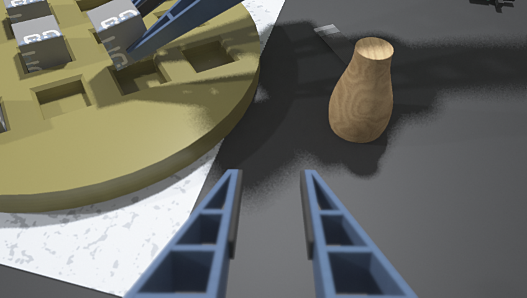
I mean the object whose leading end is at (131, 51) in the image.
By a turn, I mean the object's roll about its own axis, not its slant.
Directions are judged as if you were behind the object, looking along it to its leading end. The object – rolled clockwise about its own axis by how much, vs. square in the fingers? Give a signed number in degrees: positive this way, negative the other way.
0
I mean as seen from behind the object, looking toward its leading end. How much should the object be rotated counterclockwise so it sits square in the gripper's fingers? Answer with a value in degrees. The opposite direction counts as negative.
0
